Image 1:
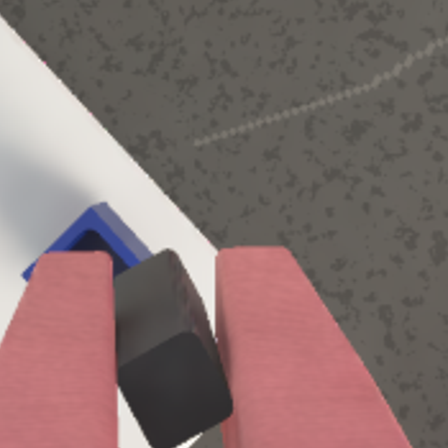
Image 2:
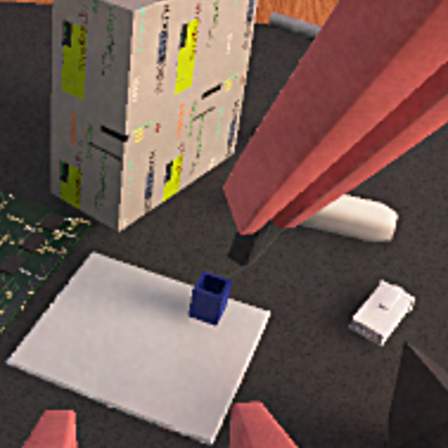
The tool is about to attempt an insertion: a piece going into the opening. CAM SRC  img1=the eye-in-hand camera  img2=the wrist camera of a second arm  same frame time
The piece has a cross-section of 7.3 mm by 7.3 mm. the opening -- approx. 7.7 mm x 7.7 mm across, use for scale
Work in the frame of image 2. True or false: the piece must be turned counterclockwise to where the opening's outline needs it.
True
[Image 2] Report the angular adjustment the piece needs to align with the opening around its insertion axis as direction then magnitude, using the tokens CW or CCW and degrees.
CCW 15
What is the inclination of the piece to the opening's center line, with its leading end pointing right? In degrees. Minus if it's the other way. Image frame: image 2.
-9
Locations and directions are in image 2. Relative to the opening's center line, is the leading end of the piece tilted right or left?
left
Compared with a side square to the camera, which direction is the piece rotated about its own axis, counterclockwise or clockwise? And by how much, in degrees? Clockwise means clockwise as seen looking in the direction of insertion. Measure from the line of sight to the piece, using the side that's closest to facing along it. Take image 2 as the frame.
Unclear from this view: probably between 23° clockwise and 15° counterclockwise. A closer look or another angle would help.
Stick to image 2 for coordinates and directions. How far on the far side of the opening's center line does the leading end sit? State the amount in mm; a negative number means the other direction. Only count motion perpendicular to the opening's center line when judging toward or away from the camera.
4.2
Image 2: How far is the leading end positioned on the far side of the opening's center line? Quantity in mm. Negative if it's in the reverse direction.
4.2
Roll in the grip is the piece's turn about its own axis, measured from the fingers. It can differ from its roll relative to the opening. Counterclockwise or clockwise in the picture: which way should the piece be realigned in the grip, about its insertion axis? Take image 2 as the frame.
clockwise
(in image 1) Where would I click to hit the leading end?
(158,296)
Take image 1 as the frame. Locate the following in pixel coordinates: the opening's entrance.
(88,277)
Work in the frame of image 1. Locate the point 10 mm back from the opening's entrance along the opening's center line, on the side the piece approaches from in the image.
(75,286)
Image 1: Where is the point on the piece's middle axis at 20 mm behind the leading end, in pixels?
(166,341)
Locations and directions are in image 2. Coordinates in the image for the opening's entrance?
(212,284)
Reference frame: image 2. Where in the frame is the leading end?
(240,256)
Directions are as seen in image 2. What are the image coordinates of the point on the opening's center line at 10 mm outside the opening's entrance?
(217,261)
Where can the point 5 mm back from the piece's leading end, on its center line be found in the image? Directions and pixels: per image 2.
(245,245)
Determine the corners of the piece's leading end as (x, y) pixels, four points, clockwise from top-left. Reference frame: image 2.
(225,255), (237,246), (255,258), (243,268)
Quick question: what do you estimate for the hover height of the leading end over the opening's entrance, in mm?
10.1
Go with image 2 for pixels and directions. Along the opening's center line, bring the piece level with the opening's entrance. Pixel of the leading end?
(235,280)
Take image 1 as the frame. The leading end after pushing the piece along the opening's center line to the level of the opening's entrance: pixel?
(167,286)
